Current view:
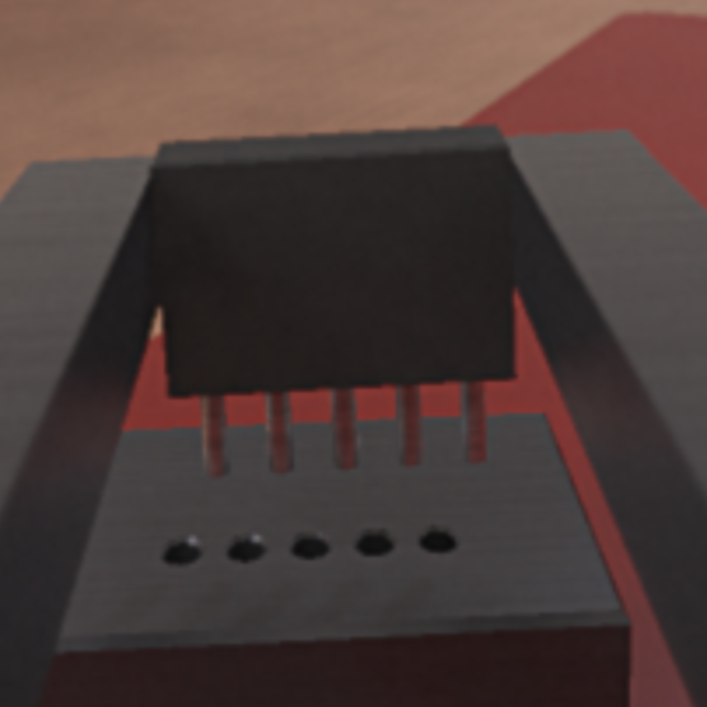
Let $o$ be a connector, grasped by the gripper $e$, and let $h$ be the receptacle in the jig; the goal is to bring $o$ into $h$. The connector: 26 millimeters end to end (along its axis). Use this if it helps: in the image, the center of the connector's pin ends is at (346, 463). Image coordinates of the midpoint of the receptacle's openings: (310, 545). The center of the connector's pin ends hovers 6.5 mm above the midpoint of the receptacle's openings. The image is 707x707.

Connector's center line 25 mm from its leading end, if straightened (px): (339, 161)
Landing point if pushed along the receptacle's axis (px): (348, 536)
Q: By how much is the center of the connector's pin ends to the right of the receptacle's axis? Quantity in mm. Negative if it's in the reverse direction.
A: 3.0
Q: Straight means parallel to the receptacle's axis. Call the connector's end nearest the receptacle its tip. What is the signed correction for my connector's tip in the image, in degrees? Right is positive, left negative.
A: -2°
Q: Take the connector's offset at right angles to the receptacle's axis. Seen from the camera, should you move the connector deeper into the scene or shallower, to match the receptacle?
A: Shallower
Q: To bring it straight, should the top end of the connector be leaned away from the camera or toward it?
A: Lean it 2 degrees toward the camera.
